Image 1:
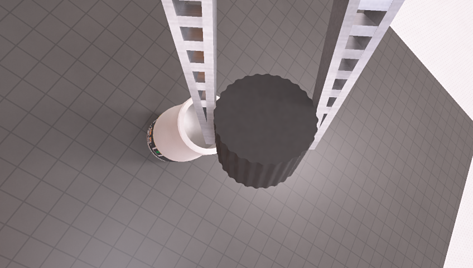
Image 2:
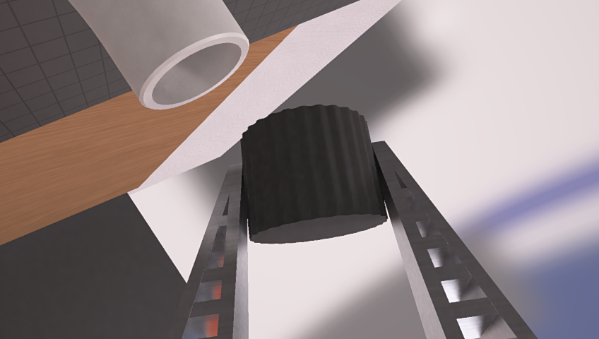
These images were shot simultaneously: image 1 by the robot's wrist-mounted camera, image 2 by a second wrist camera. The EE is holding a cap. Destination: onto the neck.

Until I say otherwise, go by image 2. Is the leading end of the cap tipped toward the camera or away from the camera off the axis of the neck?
Away
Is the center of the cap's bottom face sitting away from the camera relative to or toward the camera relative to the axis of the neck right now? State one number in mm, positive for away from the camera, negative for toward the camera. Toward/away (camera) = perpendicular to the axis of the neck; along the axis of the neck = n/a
11.5
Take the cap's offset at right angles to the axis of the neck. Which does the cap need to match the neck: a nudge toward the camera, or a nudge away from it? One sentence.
It needs a nudge toward the camera.
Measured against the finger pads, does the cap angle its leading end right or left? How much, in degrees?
0 degrees
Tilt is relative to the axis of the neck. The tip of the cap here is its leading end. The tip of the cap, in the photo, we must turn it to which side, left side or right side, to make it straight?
left
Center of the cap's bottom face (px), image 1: [258, 147]
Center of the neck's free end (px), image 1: [208, 123]
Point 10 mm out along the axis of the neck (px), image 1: [215, 120]
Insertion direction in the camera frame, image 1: [-0.42, 0.10, 0.90]
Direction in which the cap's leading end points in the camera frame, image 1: [-0.02, 0.45, 0.89]
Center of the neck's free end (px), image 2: [198, 75]
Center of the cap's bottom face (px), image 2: [304, 136]
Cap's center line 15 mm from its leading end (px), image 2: [311, 188]
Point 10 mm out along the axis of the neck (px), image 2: [221, 109]
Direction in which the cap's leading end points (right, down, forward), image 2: [-0.14, -0.94, 0.32]
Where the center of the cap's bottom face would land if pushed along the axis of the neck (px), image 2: [252, 59]
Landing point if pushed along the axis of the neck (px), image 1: [232, 150]
